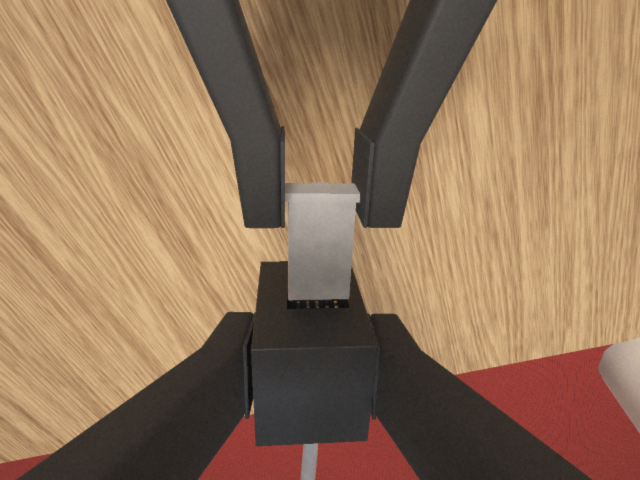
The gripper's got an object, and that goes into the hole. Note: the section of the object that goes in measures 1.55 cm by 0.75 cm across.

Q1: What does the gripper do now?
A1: It's lined up and straight, so guide it straight in.
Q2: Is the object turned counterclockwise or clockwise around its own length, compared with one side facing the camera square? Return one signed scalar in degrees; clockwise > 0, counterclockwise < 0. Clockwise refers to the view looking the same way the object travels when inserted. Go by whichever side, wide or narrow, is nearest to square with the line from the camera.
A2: -6
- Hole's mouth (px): (317, 299)
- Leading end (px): (317, 292)
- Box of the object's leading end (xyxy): [287, 284, 348, 300]
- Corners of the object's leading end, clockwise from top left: (287, 285), (344, 284), (348, 299), (288, 300)
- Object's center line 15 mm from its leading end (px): (319, 240)
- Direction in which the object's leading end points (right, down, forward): [-0.03, 0.91, 0.41]
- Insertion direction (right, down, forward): [-0.03, 0.91, 0.41]
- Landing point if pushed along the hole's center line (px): (317, 299)
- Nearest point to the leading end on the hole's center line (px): (317, 292)
